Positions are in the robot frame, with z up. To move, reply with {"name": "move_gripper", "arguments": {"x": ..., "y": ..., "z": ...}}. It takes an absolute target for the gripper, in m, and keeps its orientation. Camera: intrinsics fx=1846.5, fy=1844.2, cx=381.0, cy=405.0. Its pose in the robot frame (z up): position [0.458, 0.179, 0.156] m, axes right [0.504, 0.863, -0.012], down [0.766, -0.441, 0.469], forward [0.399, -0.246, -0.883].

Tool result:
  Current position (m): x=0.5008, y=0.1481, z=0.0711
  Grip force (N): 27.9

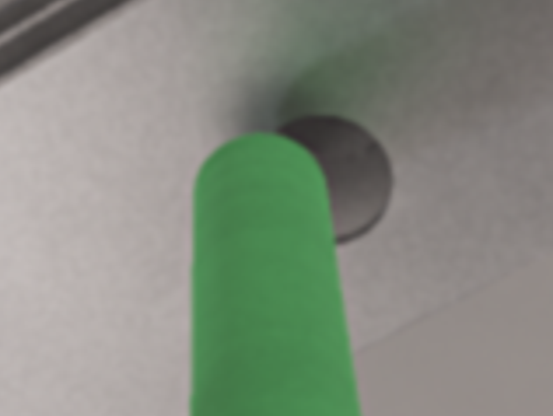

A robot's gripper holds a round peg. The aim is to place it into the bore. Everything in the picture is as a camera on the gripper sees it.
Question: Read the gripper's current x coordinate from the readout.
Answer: 0.5008 m
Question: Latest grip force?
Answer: 27.9 N
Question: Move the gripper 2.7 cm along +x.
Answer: {"name": "move_gripper", "arguments": {"x": 0.5278, "y": 0.1481, "z": 0.0711}}
